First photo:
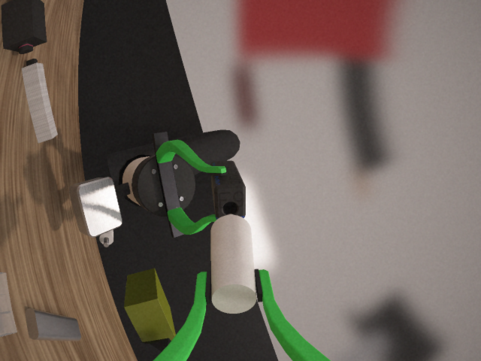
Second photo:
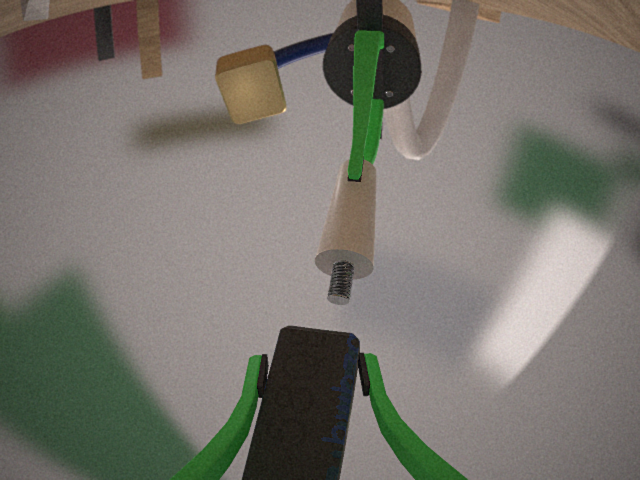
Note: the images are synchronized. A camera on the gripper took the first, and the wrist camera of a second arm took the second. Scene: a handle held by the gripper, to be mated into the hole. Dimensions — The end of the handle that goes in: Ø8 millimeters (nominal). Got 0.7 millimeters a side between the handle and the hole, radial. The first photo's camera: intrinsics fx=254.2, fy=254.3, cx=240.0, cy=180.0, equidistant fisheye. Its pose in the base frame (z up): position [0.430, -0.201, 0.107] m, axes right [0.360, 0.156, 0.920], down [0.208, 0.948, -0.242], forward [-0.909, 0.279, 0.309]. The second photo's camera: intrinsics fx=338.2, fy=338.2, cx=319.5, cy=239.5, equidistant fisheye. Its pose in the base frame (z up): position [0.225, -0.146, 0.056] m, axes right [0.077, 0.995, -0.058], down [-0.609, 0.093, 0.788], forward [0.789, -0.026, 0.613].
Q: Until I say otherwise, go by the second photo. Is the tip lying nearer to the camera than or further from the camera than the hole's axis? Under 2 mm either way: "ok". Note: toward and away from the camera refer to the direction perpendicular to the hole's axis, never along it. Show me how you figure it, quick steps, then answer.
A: The second photo: tip at (338, 300), hole at (332, 340)
The first photo: tip at (230, 219), hole at (230, 209)
Let g be the gap along the axis, d the offset away from the second photo's camera, and s the offset to the right in the second photo
s ≈ -0.5 mm
In the second photo it looks 13.4 mm out along the axis: 0.93 g - 0.38 d = 13.4
In the first photo it looks -1.4 mm across the axis (right is positive): 1.0 d - 0.07 s = -1.4
Solving: g = 13.8 mm, d = -1.4 mm
So: ok

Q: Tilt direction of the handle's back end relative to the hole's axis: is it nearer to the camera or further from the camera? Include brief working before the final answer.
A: Tip at (338, 300)
50 mm back along its center line: (355, 190)
If it were straight, that would be at (355, 198)
The difference has a component of 8.4 px nearer to the camera
At about 1.72 px/mm, that's 8.4 / 1.72 = 4.9 mm
Its back end leans asin(4.9 / 50) = 6° that way, so its tip points further from the camera
So: nearer
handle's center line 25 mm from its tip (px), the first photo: (231, 244)
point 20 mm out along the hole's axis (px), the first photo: (234, 225)
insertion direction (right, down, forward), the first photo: [-0.15, -0.35, 0.93]
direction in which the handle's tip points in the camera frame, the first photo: [-0.05, -0.35, 0.93]
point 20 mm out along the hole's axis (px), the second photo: (341, 287)
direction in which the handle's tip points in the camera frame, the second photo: [-0.17, 0.82, -0.54]
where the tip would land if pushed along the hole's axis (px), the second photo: (331, 338)
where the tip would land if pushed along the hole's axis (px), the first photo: (227, 208)
